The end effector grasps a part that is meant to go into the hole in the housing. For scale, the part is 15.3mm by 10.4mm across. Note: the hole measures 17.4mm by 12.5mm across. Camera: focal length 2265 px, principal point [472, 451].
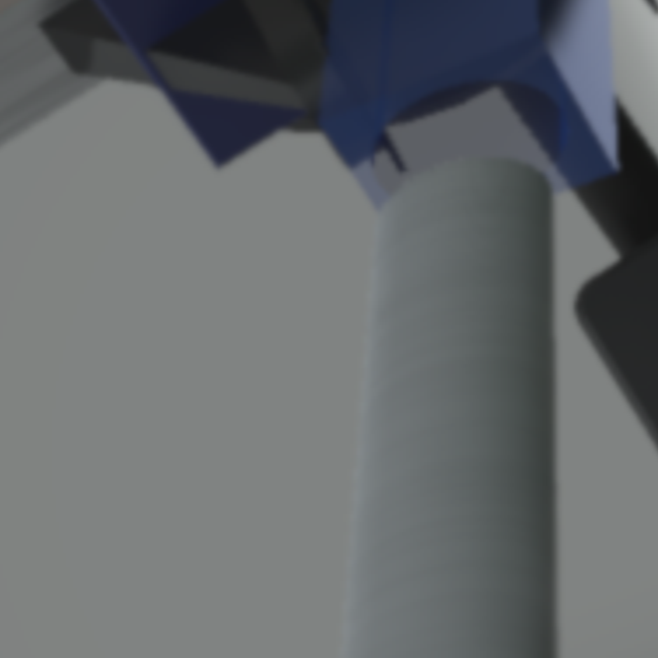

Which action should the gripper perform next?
Move the part 1.0 mm away from the viewer. Then guide it straight in.
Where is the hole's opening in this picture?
[468, 147]
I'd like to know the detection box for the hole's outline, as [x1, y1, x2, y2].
[371, 80, 566, 211]
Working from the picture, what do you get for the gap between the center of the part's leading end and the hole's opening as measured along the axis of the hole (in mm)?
10.3 mm
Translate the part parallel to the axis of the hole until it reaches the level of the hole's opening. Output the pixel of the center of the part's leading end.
[466, 137]
